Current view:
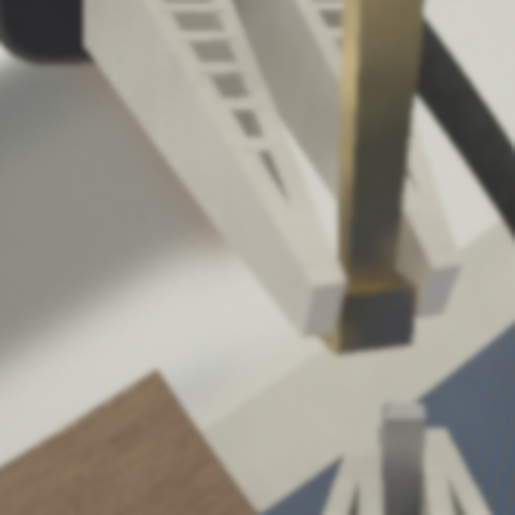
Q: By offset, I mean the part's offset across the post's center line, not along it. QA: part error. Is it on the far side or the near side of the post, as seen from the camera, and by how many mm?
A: Near side, 1 mm

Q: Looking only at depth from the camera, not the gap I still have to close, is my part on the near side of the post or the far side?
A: It's on the near side.

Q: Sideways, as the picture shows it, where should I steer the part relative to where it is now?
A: Further right

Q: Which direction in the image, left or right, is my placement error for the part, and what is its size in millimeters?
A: Left, 6 mm

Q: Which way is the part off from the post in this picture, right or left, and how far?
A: Left, 6 mm

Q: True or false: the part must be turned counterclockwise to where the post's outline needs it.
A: False

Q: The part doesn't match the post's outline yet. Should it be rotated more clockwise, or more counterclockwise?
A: It should be rotated more clockwise.

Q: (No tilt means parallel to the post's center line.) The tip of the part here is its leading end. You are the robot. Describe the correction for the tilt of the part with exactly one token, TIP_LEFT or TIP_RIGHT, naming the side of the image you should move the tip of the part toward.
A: TIP_RIGHT

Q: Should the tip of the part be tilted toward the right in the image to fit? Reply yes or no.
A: yes

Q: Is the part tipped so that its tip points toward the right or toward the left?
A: Its tip points toward the left.
